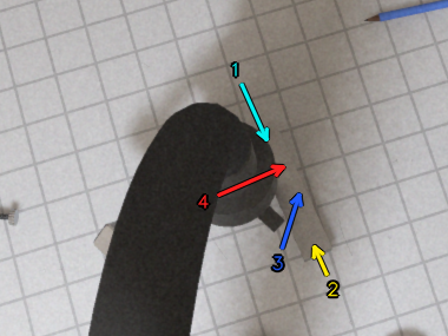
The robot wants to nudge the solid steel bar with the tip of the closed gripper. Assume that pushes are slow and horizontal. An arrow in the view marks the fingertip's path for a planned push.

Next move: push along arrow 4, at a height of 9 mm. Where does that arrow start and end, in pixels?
From (218, 195) to (282, 167)

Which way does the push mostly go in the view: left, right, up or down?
right

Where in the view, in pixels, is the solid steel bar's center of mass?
(289, 190)

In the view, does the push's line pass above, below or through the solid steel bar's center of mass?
Above it

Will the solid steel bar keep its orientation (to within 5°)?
No
